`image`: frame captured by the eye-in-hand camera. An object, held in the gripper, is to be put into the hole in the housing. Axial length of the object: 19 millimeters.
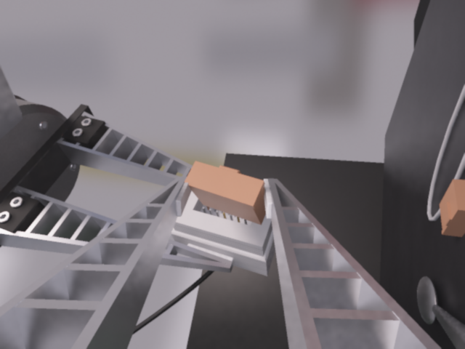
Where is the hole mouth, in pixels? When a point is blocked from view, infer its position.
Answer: (224, 208)
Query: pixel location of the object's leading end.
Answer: (236, 204)
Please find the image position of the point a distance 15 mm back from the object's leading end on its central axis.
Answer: (225, 187)
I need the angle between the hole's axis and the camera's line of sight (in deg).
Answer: 33°
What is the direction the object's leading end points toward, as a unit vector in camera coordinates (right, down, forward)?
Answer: [0.24, 0.47, 0.85]
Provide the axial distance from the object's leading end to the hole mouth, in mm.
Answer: 7.7 mm
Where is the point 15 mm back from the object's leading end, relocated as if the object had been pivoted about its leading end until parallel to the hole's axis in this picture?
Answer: (231, 180)
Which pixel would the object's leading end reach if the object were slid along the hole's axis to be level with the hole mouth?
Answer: (238, 215)
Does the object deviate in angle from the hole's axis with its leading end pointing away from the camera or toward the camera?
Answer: away
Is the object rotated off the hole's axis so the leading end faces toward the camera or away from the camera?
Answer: away
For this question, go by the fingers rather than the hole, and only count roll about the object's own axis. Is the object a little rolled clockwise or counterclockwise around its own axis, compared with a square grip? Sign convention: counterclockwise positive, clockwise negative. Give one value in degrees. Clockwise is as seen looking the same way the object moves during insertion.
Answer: -23
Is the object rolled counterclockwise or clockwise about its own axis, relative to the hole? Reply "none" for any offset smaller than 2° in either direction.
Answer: clockwise
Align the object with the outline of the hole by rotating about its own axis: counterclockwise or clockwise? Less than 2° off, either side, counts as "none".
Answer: counterclockwise
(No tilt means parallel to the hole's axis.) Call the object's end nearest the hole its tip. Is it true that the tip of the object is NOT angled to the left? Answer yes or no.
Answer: yes
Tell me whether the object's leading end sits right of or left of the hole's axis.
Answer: right
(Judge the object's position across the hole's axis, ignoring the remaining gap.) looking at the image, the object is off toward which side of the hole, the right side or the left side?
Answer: the right side
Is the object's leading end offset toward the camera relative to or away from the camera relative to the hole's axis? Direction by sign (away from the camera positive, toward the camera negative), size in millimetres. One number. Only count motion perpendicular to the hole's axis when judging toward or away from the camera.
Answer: -4.7
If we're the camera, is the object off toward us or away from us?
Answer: toward us
